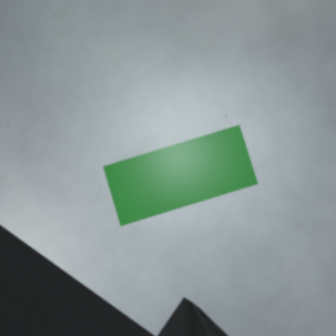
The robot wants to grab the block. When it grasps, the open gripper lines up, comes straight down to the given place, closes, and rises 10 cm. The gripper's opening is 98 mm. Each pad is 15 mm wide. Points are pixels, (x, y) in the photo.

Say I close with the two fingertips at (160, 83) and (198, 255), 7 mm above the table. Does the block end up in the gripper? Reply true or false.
true
